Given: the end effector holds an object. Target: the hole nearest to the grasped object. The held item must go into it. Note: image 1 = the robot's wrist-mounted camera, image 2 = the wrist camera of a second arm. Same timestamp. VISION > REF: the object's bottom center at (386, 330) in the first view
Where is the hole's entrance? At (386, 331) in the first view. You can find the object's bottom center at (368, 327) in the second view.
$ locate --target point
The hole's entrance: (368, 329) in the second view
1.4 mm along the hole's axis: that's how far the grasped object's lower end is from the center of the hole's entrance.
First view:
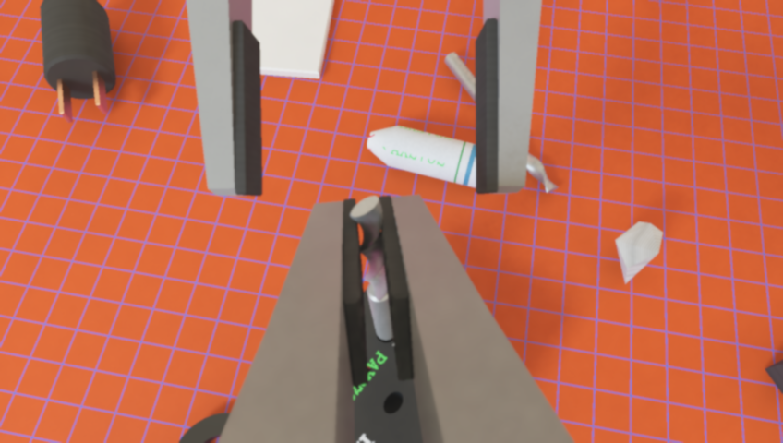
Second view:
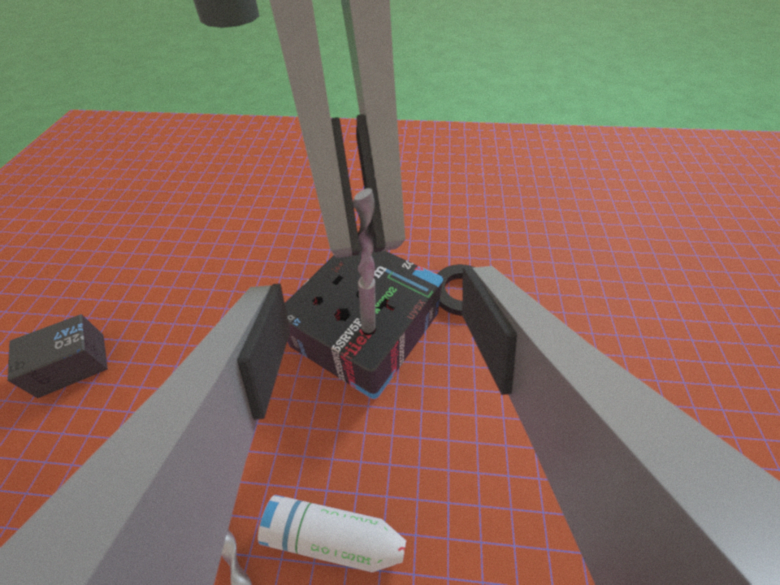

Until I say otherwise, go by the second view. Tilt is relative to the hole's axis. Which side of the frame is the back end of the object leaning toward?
Right
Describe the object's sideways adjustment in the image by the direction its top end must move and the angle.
Left, 2°
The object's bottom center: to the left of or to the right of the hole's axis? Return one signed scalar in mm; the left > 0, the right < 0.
0
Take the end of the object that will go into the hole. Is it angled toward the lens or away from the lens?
Away from the lens
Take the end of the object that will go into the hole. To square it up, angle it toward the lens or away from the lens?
Toward the lens
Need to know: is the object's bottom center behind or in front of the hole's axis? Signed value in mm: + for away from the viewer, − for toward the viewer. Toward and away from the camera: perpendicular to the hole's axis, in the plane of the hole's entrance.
0
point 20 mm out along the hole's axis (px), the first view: (385, 313)
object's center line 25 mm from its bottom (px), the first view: (380, 298)
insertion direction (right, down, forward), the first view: [0.01, 0.41, 0.91]
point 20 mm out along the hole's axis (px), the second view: (365, 298)
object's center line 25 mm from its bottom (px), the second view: (367, 291)
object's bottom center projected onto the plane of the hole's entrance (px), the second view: (368, 329)
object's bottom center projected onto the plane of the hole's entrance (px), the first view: (386, 331)
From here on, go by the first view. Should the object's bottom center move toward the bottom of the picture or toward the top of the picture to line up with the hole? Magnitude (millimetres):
0 mm
